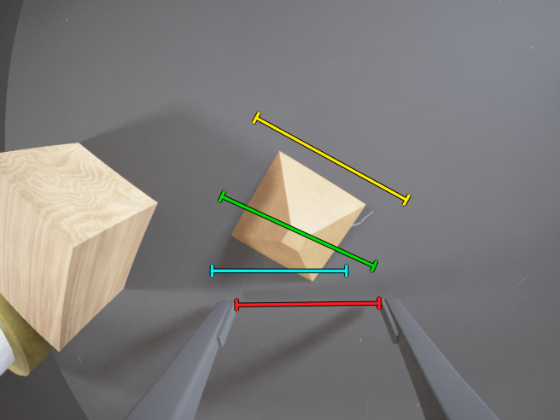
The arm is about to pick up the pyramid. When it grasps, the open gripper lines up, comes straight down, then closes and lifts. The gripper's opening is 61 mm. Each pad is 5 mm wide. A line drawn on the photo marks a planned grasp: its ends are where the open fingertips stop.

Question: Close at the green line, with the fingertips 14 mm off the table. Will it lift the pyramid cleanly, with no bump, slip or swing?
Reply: No
